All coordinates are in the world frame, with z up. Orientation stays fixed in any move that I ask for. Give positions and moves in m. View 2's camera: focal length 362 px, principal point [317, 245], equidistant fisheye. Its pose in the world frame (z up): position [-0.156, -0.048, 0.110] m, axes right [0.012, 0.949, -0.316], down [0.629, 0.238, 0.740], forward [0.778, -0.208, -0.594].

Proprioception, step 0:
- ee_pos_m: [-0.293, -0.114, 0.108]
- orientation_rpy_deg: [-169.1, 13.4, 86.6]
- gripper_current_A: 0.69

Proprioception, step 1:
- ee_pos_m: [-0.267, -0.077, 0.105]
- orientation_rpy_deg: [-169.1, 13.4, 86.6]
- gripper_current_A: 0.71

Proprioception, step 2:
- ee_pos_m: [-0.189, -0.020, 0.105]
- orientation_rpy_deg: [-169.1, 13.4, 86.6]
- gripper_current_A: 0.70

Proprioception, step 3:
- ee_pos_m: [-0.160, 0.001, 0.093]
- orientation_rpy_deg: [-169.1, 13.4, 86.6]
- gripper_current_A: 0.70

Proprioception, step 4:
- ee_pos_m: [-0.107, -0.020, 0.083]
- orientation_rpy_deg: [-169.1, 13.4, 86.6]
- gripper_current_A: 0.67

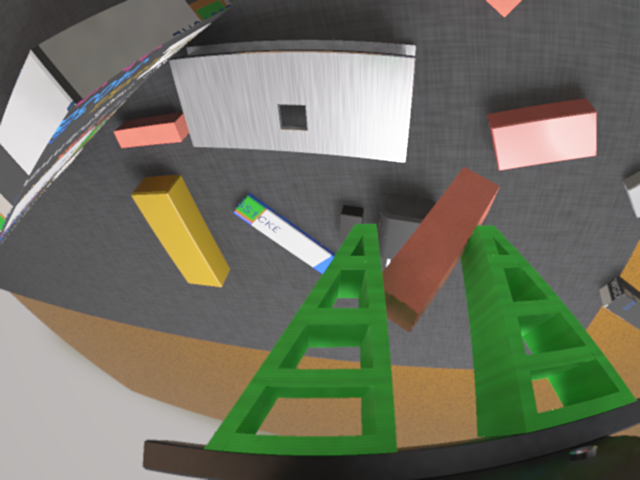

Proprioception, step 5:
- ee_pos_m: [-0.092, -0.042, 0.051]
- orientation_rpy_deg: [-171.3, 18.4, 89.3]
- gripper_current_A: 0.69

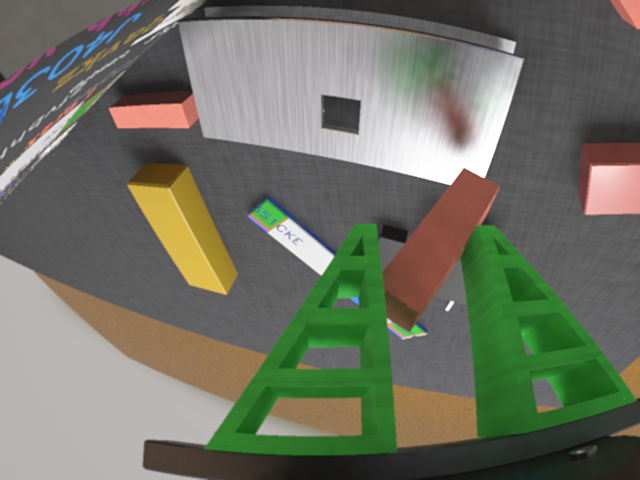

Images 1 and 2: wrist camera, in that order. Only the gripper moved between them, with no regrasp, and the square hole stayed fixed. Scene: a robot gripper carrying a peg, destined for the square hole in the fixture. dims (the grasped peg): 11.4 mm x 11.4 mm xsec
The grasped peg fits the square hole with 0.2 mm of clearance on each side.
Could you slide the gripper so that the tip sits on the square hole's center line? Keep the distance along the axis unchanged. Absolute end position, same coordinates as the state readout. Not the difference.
[-0.101, -0.086, 0.051]
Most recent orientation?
[-171.3, 18.4, 89.3]
